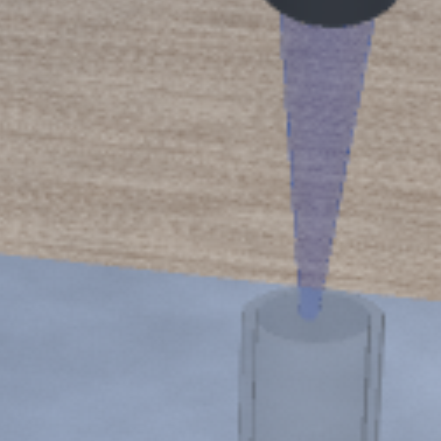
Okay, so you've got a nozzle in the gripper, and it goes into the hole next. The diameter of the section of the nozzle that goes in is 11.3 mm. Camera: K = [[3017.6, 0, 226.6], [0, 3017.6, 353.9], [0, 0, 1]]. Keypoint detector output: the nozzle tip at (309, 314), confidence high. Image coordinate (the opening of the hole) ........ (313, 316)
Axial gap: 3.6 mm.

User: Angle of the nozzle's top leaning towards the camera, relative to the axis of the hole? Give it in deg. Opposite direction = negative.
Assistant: +15
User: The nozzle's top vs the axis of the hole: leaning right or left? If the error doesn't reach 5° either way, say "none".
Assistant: none
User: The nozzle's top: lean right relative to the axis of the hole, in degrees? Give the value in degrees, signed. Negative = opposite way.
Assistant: +1
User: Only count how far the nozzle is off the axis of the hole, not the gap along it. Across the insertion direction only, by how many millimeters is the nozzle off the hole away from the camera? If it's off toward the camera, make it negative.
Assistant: -6.8 mm
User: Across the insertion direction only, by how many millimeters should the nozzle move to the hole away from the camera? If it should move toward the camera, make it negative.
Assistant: +6.8 mm
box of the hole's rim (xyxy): [255, 292, 371, 342]
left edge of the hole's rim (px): (255, 314)
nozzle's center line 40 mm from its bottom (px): (325, 43)
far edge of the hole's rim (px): (314, 292)
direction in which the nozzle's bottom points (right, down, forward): [-0.03, 0.75, 0.66]
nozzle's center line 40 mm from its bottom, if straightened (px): (322, 1)
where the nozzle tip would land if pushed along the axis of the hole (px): (308, 340)
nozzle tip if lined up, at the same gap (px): (314, 290)
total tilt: 15°
